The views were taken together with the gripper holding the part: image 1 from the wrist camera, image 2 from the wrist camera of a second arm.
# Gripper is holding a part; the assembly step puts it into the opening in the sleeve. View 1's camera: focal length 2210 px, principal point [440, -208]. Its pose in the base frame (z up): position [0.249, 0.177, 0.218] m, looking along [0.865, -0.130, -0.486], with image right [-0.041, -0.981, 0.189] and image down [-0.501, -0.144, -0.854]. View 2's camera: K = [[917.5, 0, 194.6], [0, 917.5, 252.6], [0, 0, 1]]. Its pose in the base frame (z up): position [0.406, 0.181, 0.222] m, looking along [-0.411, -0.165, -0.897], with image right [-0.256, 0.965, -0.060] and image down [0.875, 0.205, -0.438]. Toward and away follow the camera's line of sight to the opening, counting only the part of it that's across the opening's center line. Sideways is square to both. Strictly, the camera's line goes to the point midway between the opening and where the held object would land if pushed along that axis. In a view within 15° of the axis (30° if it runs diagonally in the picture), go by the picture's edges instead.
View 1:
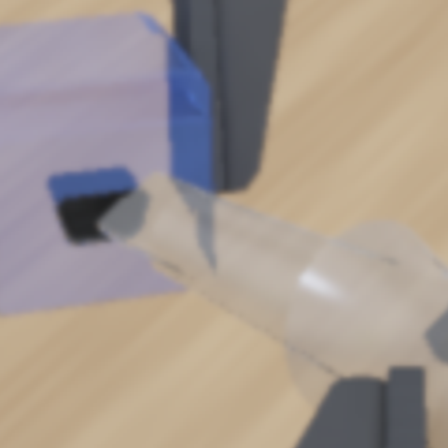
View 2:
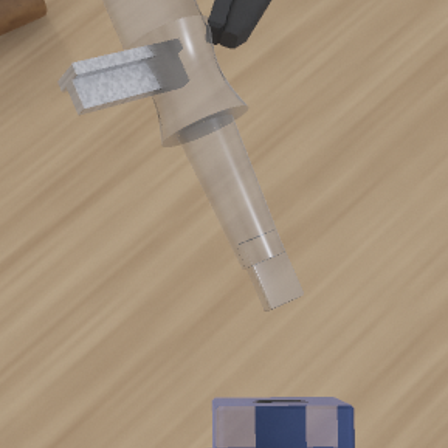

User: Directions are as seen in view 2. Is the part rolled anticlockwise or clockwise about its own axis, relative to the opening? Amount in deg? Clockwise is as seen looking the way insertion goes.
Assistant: 29° anticlockwise

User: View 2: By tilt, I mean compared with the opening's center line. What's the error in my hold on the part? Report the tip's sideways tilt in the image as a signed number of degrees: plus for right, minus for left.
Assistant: 23°

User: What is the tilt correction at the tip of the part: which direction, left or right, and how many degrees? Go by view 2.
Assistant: Left, 23°

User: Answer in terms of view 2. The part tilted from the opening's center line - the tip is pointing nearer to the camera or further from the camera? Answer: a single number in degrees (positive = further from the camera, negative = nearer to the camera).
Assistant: 3

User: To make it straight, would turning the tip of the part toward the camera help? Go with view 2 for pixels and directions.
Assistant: Yes

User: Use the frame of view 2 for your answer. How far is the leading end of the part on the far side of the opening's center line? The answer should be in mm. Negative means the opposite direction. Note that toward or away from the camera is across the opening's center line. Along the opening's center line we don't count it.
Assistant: -5

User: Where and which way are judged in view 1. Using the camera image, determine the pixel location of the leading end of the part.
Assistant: [134, 209]

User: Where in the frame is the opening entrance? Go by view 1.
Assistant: [103, 217]

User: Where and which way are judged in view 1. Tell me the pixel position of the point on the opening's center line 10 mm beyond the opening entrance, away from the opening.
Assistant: [130, 268]

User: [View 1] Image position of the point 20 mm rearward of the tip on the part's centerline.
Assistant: [324, 298]

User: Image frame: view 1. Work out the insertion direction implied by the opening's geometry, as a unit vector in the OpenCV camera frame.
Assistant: [-0.33, -0.17, 0.93]

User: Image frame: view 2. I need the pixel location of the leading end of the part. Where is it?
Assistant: [282, 304]

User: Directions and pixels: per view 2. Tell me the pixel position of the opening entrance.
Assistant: [279, 401]

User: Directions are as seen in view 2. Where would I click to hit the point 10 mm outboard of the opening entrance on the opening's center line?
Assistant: [278, 321]

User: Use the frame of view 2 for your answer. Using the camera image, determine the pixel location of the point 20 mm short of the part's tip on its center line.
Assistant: [216, 153]

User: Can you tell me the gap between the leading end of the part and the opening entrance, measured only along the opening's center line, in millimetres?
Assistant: 12

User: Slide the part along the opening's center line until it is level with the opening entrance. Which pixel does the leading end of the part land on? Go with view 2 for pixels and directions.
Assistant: [284, 404]

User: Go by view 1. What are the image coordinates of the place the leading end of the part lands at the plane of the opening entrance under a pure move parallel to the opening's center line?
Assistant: [101, 151]
